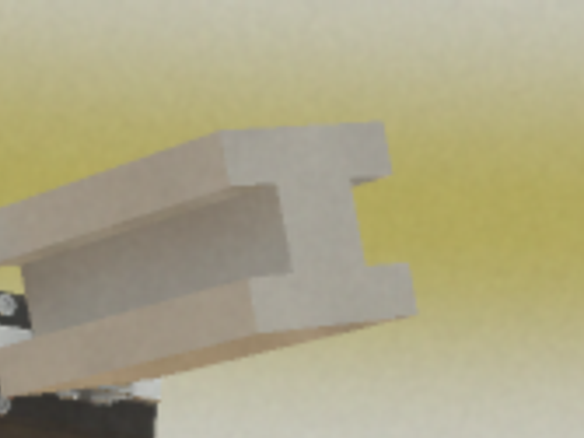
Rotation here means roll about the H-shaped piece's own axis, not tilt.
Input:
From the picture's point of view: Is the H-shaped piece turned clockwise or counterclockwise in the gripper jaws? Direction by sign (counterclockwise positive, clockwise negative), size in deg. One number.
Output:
16
